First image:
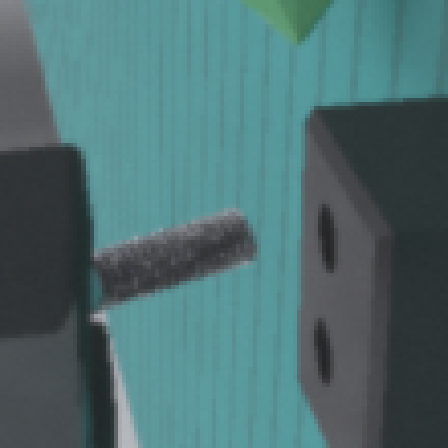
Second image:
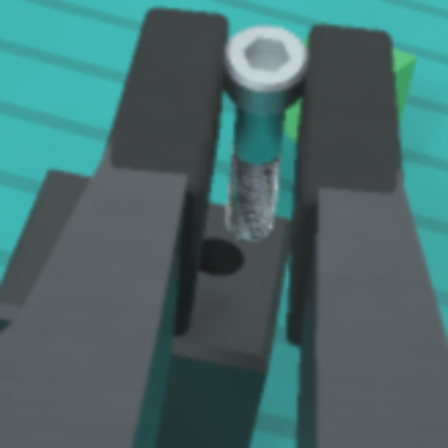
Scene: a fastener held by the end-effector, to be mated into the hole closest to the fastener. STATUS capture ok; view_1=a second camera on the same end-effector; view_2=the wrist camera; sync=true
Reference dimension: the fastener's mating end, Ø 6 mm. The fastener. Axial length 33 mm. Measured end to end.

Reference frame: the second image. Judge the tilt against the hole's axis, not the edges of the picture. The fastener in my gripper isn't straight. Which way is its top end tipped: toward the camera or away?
Toward the camera.

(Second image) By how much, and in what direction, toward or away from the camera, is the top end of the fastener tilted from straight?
16° toward the camera

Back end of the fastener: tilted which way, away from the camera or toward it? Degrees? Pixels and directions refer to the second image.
Toward the camera, 16°

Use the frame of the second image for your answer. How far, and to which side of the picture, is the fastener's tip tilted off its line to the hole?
4° to the right

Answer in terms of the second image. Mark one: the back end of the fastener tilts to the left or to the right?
left

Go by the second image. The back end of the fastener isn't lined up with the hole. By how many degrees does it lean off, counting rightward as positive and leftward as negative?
-4°

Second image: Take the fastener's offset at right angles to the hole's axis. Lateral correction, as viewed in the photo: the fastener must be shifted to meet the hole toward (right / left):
Left

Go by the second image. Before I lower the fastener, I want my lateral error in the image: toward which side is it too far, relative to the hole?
The right.

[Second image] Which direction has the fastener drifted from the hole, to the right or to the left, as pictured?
It has drifted to the right.

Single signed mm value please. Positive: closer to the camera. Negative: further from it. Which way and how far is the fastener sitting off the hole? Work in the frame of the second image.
3.7

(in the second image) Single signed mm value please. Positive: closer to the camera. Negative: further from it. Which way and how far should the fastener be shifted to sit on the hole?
-3.7

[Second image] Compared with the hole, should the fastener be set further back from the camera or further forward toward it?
Further back
